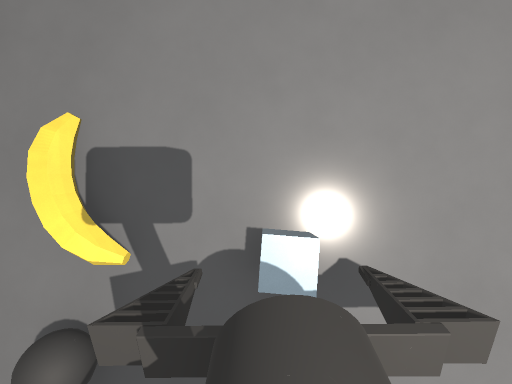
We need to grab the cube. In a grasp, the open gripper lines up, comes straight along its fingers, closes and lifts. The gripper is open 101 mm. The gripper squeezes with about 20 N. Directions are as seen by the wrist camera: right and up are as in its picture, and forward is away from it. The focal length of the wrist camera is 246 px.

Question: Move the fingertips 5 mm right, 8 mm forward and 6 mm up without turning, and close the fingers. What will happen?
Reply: It's held firmly, and lifts cleanly.

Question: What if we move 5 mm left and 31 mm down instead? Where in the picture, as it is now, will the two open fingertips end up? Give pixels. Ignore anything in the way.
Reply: [195, 319] and [351, 317]

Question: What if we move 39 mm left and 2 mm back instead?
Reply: [141, 272] and [298, 269]

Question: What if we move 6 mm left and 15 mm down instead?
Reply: [192, 294] and [348, 292]

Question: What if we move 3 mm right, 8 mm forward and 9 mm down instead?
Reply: [209, 280] and [357, 277]

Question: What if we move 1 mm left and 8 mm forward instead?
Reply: [203, 267] and [351, 265]

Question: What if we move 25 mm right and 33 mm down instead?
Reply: [239, 321] and [396, 319]
